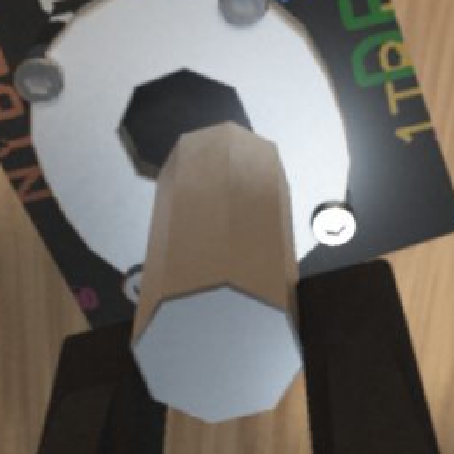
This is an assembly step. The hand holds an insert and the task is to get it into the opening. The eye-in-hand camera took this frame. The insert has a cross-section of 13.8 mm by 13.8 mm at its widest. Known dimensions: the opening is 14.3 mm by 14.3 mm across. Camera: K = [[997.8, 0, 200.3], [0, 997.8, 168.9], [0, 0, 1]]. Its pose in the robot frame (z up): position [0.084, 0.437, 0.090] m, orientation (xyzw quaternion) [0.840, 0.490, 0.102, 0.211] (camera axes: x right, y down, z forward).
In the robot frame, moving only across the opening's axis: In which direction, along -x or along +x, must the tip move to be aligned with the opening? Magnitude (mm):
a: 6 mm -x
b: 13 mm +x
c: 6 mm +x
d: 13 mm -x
a
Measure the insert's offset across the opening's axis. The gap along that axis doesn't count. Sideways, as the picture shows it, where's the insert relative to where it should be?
Too far right
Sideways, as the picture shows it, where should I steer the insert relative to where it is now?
Further left
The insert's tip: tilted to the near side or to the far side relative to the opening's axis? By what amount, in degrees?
0°
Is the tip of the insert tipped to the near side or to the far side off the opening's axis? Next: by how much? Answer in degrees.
0°
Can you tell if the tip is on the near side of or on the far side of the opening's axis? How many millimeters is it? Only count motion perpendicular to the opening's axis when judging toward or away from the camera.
far side, 4 mm
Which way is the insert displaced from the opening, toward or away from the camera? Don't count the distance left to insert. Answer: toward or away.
away
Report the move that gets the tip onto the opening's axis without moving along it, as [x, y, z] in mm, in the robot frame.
[-5.9, -1.9, 0.0]
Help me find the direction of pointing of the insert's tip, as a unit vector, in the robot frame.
[0.00, 0.00, -1.00]
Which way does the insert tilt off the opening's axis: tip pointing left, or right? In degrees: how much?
0°
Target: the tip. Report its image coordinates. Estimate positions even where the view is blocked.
(224, 180)
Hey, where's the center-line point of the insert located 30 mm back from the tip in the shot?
(218, 342)
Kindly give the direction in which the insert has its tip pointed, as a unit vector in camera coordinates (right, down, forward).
[0.04, -0.45, 0.89]
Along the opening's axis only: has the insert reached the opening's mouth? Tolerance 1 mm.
no
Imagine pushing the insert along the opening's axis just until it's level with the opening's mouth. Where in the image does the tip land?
(224, 166)
